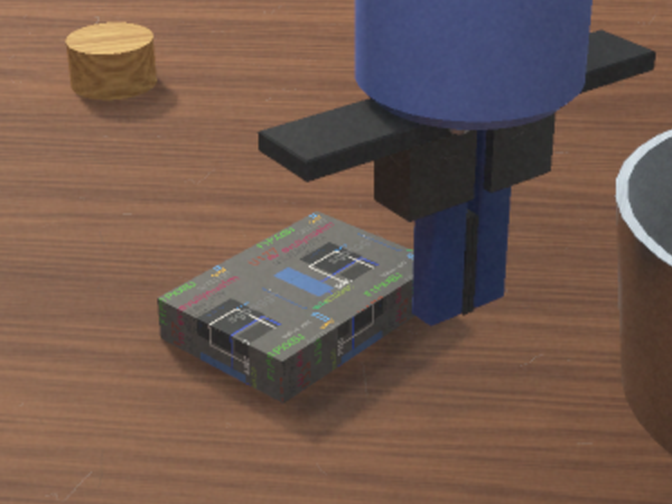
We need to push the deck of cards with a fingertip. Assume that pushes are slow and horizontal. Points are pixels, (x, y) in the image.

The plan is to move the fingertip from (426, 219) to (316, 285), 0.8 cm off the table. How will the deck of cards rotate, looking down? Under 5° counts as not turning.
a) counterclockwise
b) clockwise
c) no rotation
c
